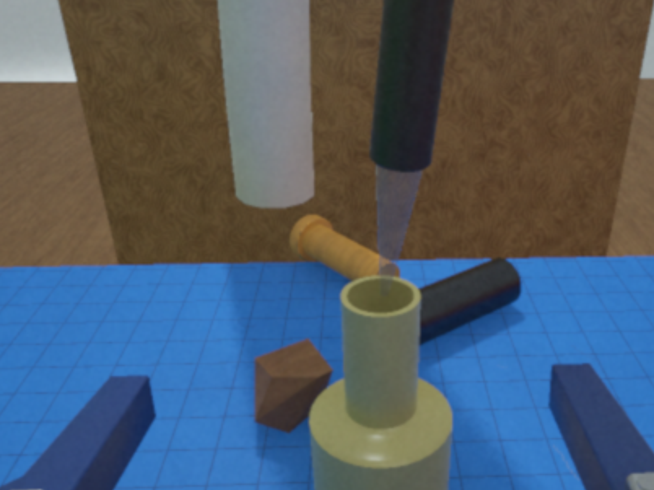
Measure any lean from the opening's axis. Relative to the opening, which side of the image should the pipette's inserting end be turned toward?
Right
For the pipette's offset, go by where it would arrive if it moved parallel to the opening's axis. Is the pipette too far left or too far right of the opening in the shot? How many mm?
Right, 1.0 mm
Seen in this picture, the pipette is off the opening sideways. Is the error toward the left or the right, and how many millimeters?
Toward the right, 1.0 mm
